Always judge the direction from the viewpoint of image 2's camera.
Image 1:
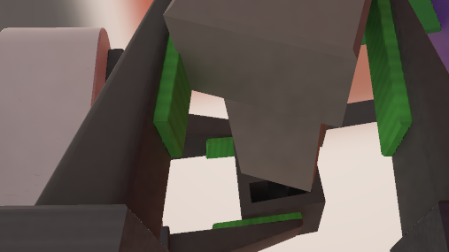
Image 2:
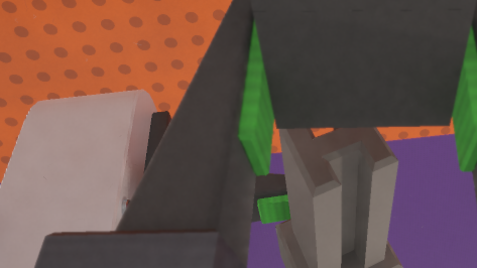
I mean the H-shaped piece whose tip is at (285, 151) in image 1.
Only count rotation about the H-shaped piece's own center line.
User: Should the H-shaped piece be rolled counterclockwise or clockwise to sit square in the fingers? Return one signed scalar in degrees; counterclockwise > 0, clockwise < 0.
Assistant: -16

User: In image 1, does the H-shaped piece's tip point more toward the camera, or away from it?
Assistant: away
